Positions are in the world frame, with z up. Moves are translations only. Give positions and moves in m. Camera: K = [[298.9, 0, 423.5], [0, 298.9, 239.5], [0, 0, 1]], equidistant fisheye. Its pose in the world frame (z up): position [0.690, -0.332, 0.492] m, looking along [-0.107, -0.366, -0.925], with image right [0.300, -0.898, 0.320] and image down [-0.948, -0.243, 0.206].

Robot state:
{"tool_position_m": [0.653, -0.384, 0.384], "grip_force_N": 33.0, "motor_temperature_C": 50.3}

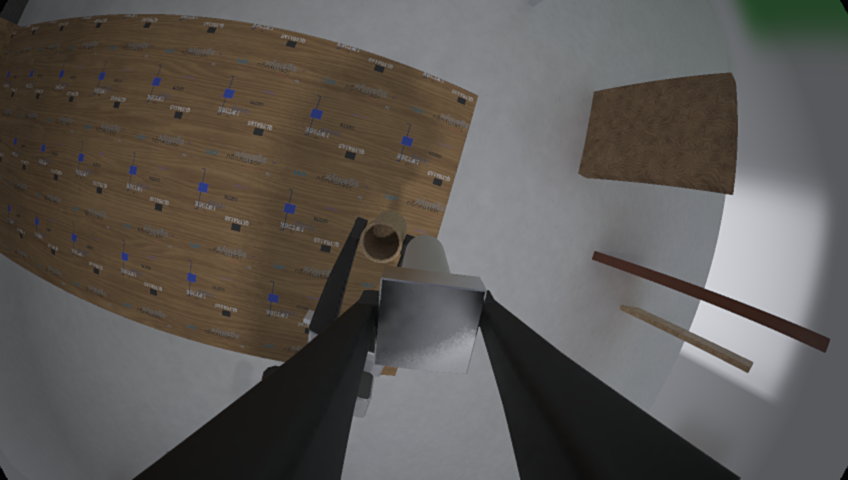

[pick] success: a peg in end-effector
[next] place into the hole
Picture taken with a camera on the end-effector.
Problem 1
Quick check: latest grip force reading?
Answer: 33.0 N
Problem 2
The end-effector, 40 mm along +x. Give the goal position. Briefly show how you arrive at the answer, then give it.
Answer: Now at [0.653, -0.384, 0.384]
Move by [0.040, 0.000, 0.000]
x: 0.653 + 0.040 = 0.693
y: -0.384 + 0.000 = -0.384
z: 0.384 + 0.000 = 0.384
Answer: [0.693, -0.384, 0.384]
